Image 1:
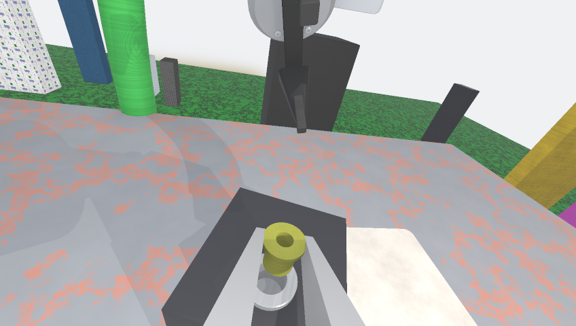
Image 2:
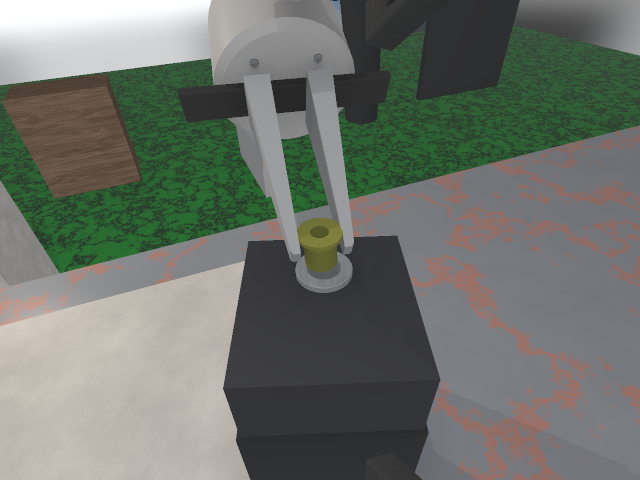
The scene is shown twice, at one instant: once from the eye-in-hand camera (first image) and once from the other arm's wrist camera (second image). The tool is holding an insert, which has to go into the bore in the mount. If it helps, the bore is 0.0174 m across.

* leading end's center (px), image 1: (277, 261)
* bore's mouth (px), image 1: (270, 277)
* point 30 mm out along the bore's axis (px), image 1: (280, 241)
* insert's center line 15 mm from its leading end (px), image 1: (283, 243)
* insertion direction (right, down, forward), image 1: [-0.17, 0.81, 0.56]
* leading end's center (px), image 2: (321, 260)
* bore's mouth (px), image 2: (323, 267)
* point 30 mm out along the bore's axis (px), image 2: (322, 218)
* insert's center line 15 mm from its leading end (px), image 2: (319, 237)
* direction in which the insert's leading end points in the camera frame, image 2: [0.04, 0.74, 0.67]
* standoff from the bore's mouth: 8.3 mm
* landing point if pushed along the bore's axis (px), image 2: (321, 273)
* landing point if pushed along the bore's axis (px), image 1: (275, 270)

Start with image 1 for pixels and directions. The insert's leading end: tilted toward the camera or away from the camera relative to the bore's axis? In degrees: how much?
toward, 2°

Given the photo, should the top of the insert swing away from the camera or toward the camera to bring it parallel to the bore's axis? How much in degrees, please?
toward, 2°

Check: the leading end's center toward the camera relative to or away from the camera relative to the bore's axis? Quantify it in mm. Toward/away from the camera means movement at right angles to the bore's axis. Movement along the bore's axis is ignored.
away, 4.2 mm

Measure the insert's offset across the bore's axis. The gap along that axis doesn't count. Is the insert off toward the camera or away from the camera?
away from the camera

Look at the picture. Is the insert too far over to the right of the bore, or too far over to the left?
right

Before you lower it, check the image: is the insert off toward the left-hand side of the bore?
No
